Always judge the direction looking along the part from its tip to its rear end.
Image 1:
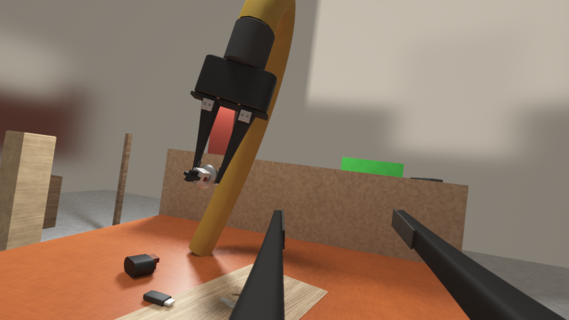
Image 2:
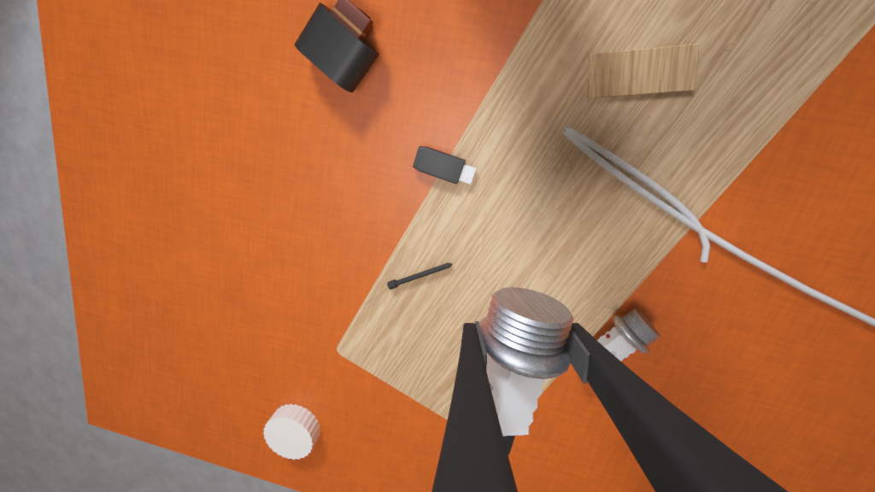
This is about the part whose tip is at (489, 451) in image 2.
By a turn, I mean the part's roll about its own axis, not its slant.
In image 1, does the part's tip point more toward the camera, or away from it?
toward
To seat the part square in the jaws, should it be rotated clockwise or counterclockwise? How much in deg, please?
14 deg counterclockwise
